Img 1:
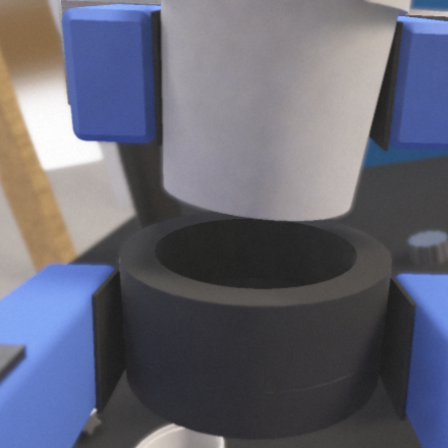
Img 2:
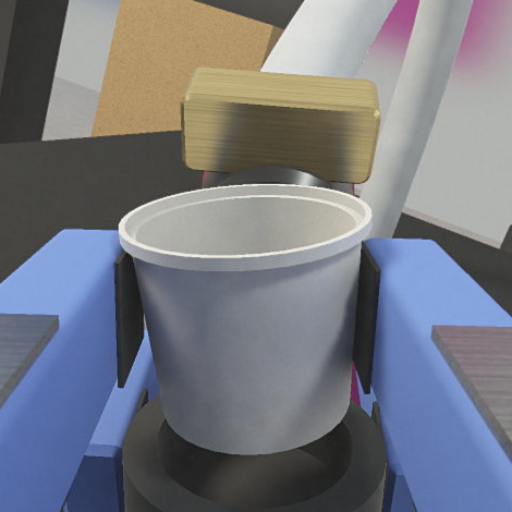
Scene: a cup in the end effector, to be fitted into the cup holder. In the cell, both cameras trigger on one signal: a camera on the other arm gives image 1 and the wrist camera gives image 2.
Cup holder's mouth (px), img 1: (256, 248)
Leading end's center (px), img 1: (258, 191)
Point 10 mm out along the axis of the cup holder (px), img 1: (258, 196)
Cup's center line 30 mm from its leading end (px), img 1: (278, 16)
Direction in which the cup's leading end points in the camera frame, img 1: [-0.12, 0.93, 0.34]
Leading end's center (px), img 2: (256, 395)
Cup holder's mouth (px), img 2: (255, 437)
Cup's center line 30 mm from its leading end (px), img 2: (246, 241)
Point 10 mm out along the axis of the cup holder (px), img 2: (256, 392)
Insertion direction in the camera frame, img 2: [-0.03, 0.95, 0.31]
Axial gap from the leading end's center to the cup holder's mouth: 10.5 mm
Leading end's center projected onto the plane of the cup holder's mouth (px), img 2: (254, 443)
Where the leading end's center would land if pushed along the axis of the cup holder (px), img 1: (256, 245)
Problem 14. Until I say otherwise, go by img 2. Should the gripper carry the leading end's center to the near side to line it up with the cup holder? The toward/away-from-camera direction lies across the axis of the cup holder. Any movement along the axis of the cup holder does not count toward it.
No
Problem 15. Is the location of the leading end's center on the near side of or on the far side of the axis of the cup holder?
Near side
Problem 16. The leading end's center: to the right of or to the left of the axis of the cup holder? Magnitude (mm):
0.0 mm
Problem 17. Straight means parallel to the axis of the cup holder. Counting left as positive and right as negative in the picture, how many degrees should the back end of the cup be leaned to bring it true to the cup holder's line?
-5°
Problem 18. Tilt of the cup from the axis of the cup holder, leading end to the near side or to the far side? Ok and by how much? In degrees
0 deg
